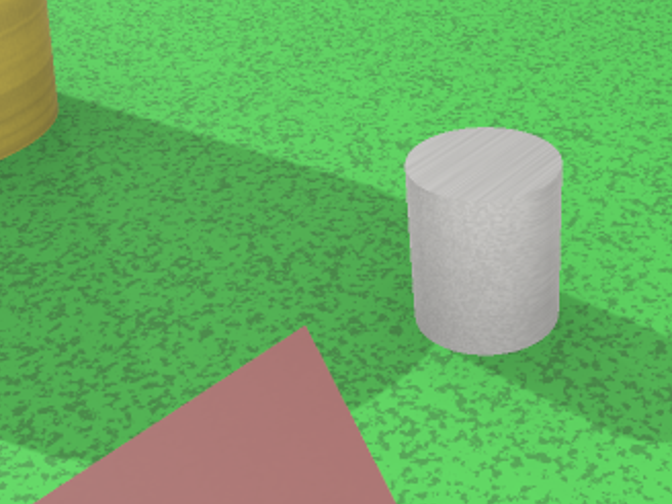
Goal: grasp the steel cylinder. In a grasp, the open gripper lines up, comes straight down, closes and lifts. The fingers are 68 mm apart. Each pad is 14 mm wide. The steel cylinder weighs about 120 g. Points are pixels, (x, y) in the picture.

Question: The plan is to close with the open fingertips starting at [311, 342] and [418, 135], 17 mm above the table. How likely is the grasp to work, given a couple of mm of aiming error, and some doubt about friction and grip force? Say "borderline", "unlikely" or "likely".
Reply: unlikely
